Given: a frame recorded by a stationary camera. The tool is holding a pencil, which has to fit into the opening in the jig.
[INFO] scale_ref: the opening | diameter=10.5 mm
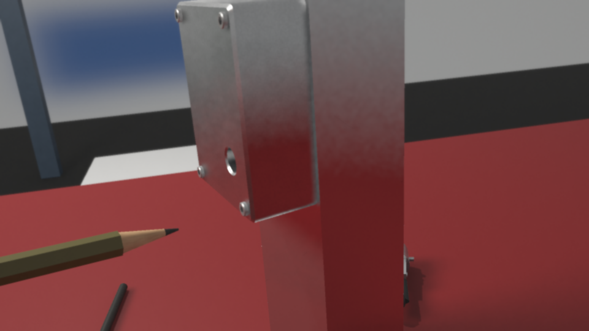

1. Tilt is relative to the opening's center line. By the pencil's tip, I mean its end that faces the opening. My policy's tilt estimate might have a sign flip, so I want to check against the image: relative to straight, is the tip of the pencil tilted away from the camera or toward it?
The tip is tilted away from the camera.
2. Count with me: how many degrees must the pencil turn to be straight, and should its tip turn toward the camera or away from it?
5.0 degrees, toward the camera.
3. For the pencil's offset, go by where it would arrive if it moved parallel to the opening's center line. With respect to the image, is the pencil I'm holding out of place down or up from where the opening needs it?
down
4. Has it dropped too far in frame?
Yes
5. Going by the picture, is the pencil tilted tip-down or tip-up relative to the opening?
tip-down
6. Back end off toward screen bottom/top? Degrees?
Toward screen top, 2.8°
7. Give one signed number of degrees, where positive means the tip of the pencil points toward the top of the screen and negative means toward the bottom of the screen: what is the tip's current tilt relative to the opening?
-2.8
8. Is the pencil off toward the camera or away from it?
away
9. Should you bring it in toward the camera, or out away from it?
In toward the camera
